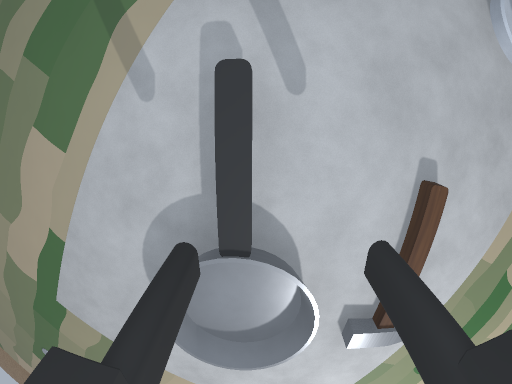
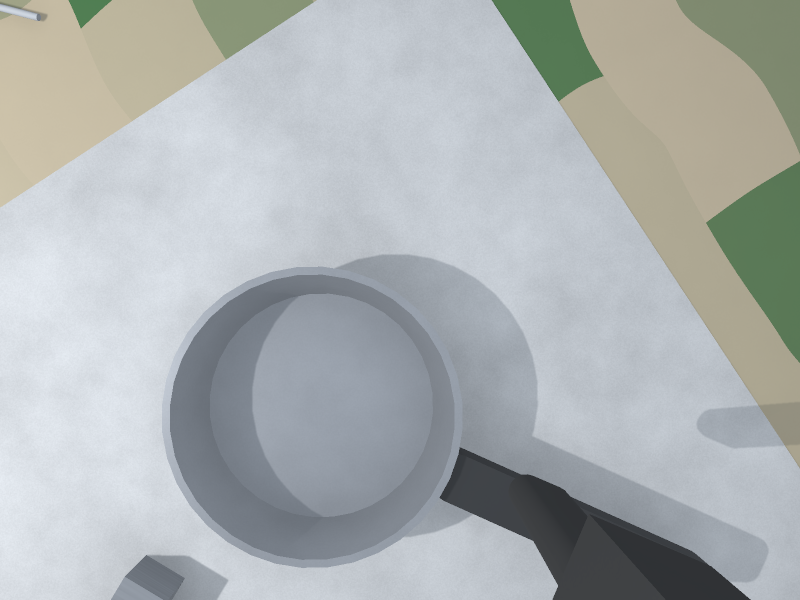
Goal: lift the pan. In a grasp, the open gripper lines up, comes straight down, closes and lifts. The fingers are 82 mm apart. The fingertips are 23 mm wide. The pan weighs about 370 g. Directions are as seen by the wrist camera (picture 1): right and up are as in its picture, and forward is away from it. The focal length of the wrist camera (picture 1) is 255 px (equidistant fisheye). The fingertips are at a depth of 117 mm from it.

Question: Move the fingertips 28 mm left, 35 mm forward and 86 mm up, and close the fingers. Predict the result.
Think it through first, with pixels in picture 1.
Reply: Open fingertips: (170, 112) and (298, 108)
Their height above the table: 20 mm
Way in: clear.
The fingers overlap it by 8 mm from their tips.
Width at the pads: 21 mm
Once gripped, the pads press on it head-on.
Weight: about 370 g
Center of mass: (239, 298), 150 mm horizontally from the middle of where it's gripped
That's more twist than the pads can resist.
Answer: It swings in the fingers, since they grip too far from its center of mass.

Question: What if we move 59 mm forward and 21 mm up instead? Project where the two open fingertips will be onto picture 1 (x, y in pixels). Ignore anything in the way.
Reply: (217, 210) and (332, 210)
